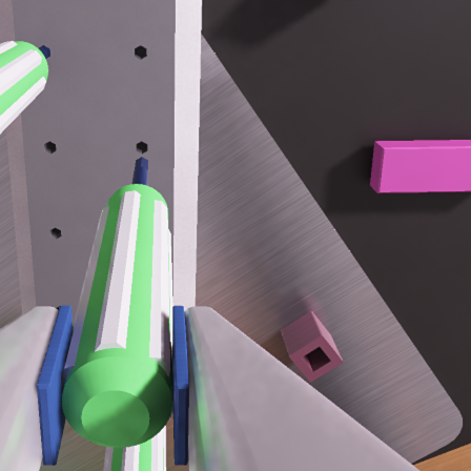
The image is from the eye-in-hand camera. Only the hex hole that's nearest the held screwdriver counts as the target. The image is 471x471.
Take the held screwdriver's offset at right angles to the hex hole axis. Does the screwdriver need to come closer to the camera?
No.

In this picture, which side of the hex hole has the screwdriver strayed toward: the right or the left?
It has strayed toward the right.
